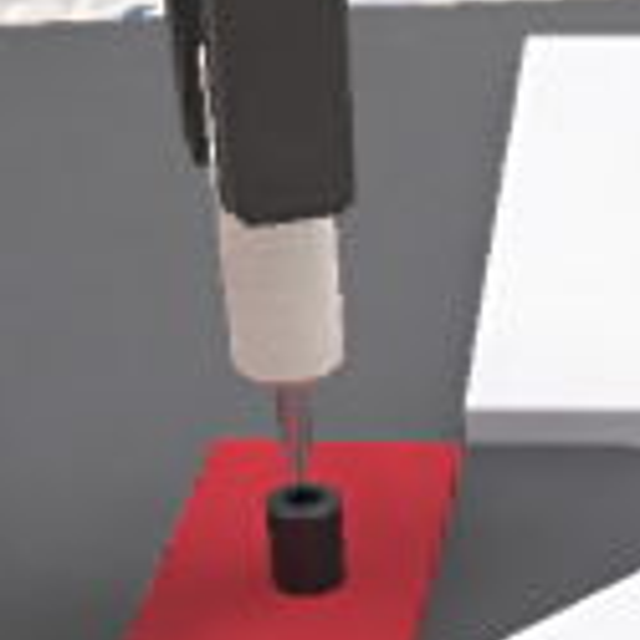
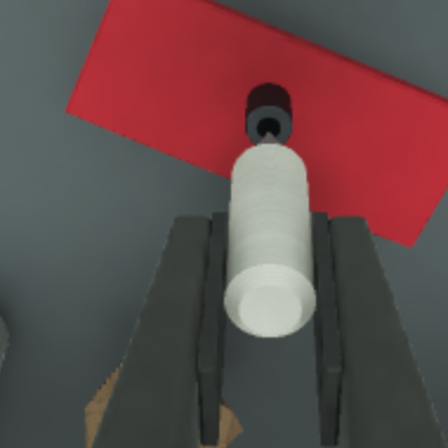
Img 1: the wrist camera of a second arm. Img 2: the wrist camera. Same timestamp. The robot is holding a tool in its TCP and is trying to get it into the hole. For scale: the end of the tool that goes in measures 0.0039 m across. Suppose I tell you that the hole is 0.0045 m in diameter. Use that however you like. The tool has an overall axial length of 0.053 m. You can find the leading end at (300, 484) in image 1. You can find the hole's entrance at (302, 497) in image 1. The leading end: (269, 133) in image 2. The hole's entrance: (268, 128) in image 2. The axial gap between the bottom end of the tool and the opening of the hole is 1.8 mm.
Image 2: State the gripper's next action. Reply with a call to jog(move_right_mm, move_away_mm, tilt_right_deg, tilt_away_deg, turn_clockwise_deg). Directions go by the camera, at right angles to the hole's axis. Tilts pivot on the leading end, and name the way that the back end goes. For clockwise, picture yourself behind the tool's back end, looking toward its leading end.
jog(-0.1, -0.2, 0, 0, 0)
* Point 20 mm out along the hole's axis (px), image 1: (288, 339)
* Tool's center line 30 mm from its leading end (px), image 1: (277, 241)
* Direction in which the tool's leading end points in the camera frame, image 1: [-0.01, 0.85, 0.53]
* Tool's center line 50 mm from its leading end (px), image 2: (270, 296)
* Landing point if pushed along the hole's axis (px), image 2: (269, 129)
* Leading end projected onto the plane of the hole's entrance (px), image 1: (301, 497)
